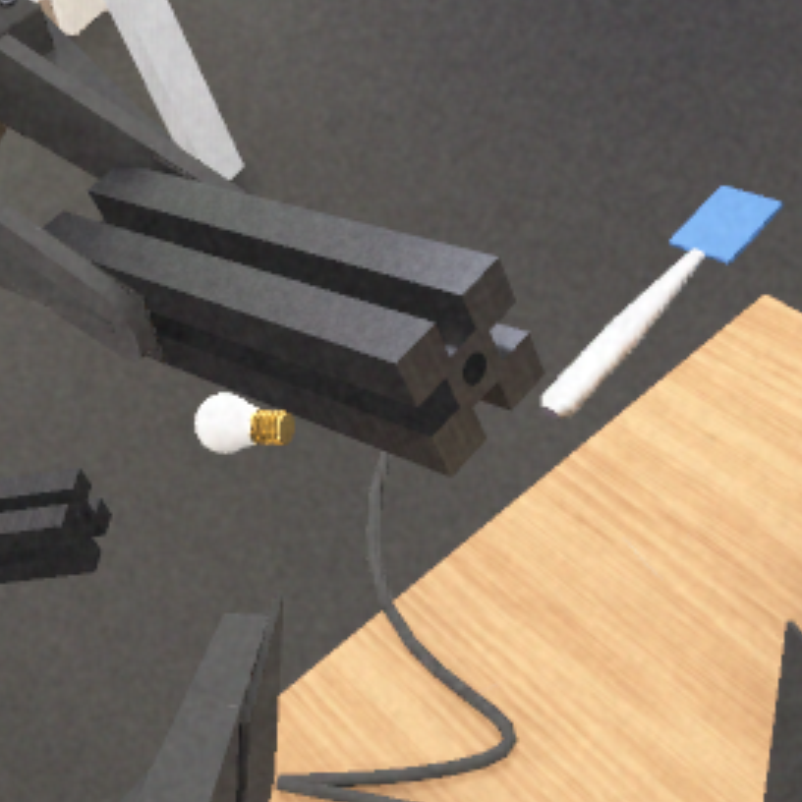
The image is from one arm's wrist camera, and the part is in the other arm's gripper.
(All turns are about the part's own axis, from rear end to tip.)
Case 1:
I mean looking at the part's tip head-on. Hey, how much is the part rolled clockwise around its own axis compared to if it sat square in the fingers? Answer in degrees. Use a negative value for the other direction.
-4
